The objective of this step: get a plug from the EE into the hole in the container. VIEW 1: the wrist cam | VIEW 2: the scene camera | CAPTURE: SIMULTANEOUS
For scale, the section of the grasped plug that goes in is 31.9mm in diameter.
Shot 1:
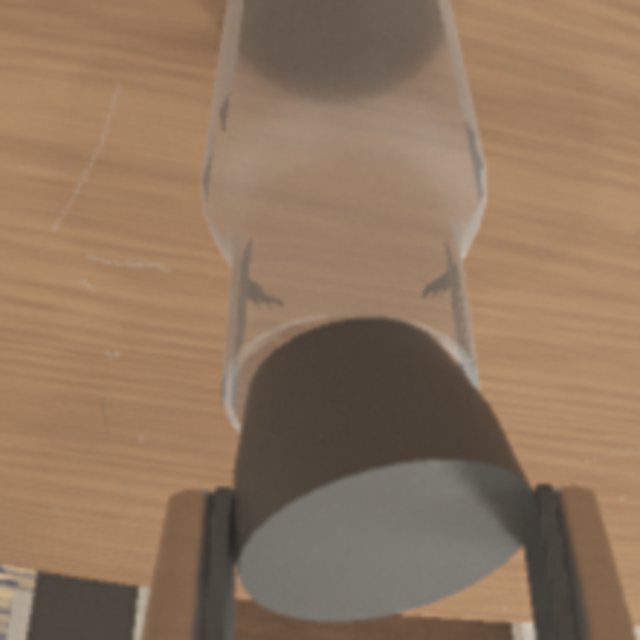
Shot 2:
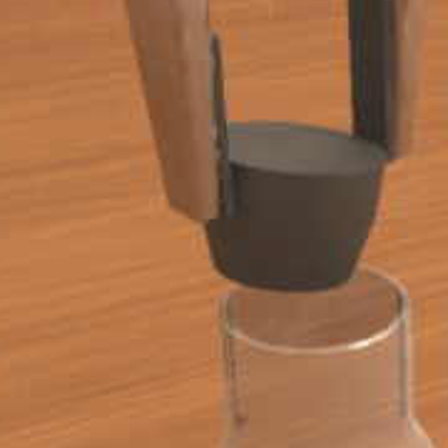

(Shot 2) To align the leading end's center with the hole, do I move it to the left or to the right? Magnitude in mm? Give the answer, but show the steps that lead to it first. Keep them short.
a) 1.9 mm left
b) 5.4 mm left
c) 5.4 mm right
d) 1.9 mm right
Leading end at (283, 267), hole at (315, 303)
Gap along the axis ≈ 4.4 mm
Pushed straight in, it lands at (284, 288)
Its miss has a component of 29.8 px to the left
Scale that way ≈ 5.51 px/mm
Offset = 29.8 / 5.51 = 5.4 mm
Answer: c
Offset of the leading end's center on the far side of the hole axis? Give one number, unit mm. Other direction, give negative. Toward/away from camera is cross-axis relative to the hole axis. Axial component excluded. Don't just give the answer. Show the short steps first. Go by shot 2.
Shot 2: leading end at (283, 267), hole at (315, 303)
Shot 1: leading end at (348, 388), hole at (350, 401)
Let g be the gap along the axis, d the offset away from shot 2's camera, and s the offset to the right in shot 2
s ≈ -5.4 mm
In shot 2 it looks 7.0 mm out along the axis: 0.87 g + 0.49 d + 0.01 s = 7.0
In shot 1 it looks -1.6 mm out along the axis: 0.8 g - 0.47 d + 0.37 s = -1.6
Solving: g = 4.4 mm, d = 6.6 mm
Answer: 6.6
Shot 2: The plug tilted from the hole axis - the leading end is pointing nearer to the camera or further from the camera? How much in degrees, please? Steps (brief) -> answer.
If it were straight, the plug would be seen about 62° from end-on
It's seen about 70° from end-on
Its back end leans 70 - 62 = 8° further from the camera, so its leading end points nearer to the camera
Answer: 8 degrees nearer
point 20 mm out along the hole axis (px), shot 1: (353, 532)
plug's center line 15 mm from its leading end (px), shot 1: (374, 487)
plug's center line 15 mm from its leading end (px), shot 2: (289, 191)
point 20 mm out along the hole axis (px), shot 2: (310, 205)
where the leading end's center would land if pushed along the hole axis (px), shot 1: (347, 361)
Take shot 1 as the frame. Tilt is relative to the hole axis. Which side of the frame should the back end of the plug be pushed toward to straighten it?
Left
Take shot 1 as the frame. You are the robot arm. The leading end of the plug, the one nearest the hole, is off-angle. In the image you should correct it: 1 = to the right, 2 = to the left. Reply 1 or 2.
1
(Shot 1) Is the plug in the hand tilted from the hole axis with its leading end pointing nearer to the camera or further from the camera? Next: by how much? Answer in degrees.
1 degree further
